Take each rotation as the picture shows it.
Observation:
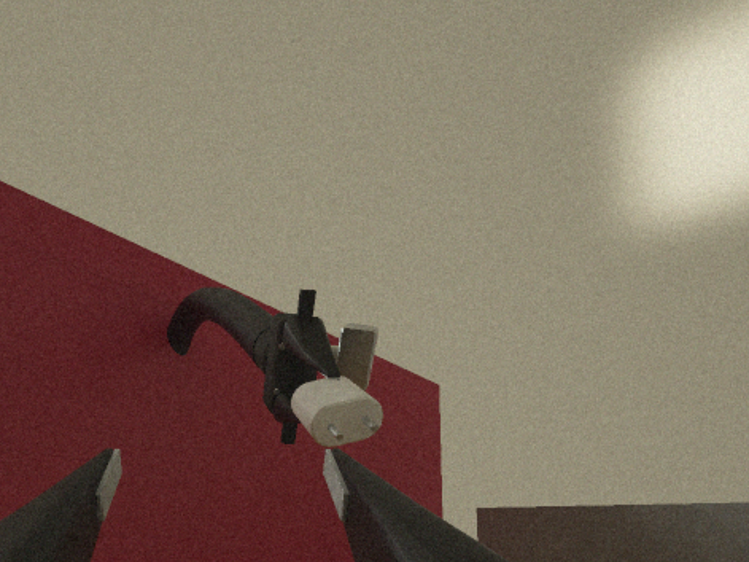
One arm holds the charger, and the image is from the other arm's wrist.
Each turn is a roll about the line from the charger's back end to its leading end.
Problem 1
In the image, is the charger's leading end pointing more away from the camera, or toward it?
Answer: Toward

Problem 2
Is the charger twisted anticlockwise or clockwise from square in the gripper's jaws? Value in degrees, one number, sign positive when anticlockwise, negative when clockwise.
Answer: +16
